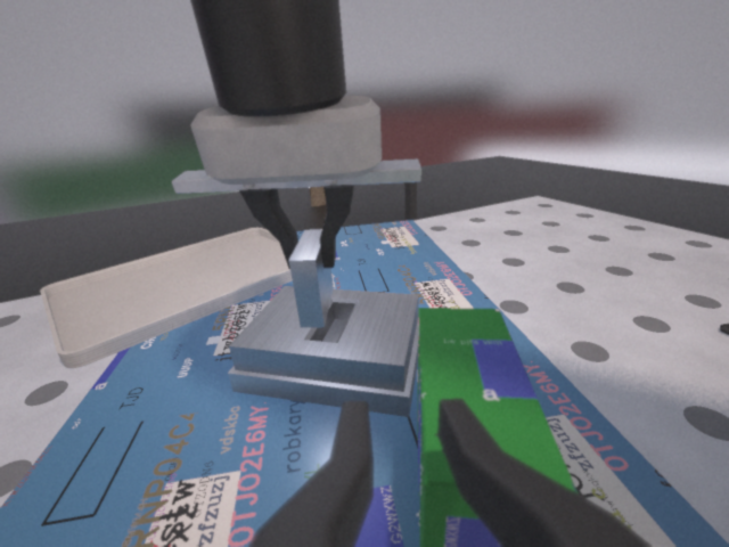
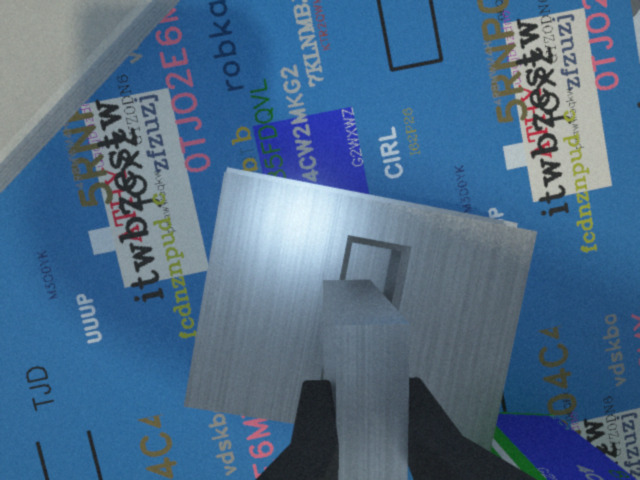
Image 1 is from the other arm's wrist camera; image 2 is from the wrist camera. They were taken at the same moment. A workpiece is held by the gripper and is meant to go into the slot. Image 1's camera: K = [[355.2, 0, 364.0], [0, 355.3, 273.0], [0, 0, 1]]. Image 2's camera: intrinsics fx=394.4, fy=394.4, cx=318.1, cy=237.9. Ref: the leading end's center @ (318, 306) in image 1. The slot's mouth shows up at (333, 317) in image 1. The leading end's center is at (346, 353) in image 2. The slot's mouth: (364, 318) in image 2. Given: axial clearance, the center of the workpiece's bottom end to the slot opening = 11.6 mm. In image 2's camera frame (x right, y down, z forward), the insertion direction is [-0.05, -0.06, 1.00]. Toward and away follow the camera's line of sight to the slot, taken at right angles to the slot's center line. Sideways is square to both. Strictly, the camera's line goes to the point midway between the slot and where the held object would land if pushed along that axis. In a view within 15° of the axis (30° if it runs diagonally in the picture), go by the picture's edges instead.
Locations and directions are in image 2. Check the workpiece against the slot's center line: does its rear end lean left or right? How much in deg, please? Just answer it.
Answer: Left, 1 degree

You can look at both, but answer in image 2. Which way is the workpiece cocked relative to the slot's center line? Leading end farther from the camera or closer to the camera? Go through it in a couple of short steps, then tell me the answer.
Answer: Leading end at (346, 353)
30 mm back along its center line: (365, 414)
If it were straight, that would be at (365, 408)
The difference has a component of 4.9 px farther from the camera
At about 5.18 px/mm, that's 4.9 / 5.18 = 0.9 mm
Its rear end leans asin(0.9 / 30) = 2° that way, so its leading end points closer to the camera
=> Closer

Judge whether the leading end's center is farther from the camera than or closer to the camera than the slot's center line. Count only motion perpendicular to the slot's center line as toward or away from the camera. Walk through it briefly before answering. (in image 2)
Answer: Image 2: leading end at (346, 353), slot at (364, 318)
Image 1: leading end at (318, 306), slot at (333, 317)
Let g be the gap along the axis, d the offset away from image 2's camera, and s the offset to the right in image 2
s ≈ -8.8 mm
In image 2 it looks 5.0 mm out along the axis: 0.3 g + 0.95 d + 0.12 s = 5.0
In image 1 it looks 7.2 mm out along the axis: 0.85 g - 0.51 d + 0.14 s = 7.2
Solving: g = 11.6 mm, d = 2.7 mm
=> Farther

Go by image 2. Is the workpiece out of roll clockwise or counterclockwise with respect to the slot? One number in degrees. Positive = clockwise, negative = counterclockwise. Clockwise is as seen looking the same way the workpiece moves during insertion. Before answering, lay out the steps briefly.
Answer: Across its leading end, its midline runs from (323, 353) to (369, 352)
Matched to the slot, that would run from (323, 349) to (369, 357)
So it's rolled about 11° counterclockwise
=> -11
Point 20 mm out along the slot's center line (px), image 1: (330, 287)
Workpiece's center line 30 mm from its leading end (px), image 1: (311, 256)
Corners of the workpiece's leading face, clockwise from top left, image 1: (313, 288), (333, 288), (324, 327), (300, 327)
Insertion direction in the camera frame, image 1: [0.05, 0.90, 0.43]
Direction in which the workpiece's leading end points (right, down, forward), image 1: [0.06, 0.89, 0.46]
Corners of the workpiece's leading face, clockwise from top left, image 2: (322, 280), (369, 279), (369, 423), (323, 425)
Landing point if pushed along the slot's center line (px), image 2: (341, 339)
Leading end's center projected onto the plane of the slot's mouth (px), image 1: (320, 324)

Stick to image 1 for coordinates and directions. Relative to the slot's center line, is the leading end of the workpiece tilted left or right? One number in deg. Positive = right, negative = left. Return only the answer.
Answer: 0

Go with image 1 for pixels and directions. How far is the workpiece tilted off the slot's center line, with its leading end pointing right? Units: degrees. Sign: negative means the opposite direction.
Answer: 0
